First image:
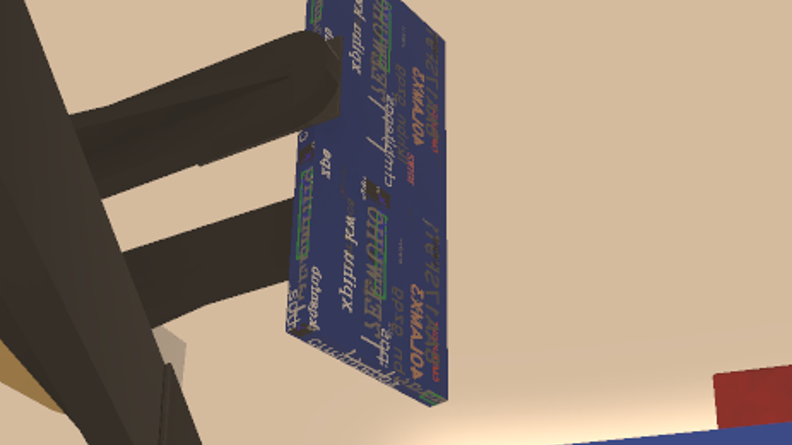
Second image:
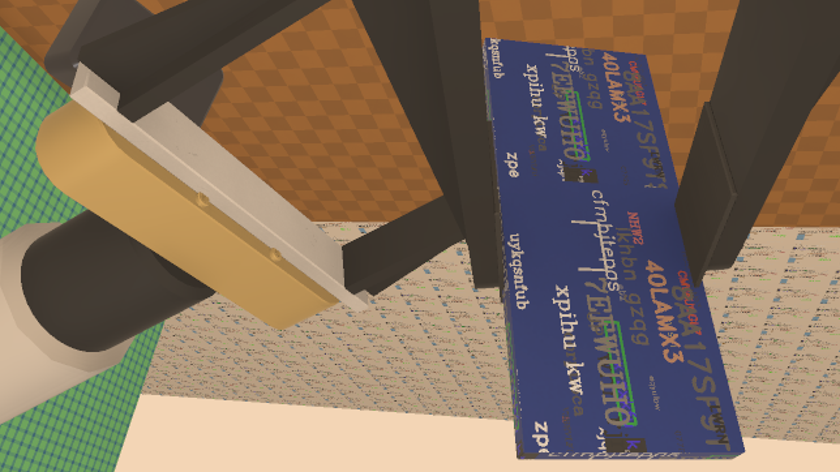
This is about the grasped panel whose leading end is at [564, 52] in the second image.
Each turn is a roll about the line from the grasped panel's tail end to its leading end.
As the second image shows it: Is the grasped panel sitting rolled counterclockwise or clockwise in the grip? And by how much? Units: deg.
15° clockwise

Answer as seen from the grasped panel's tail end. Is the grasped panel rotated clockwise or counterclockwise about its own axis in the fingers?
clockwise

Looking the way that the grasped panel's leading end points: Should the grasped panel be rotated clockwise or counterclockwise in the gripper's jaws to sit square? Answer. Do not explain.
counterclockwise

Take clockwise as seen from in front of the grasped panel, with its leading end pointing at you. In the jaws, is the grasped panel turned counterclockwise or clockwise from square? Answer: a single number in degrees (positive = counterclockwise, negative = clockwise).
15
